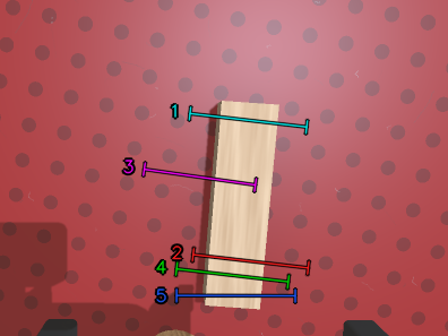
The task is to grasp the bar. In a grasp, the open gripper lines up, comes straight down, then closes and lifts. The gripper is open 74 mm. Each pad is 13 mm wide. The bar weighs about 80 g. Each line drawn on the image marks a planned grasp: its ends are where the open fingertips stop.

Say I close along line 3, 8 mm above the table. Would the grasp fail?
Yes.
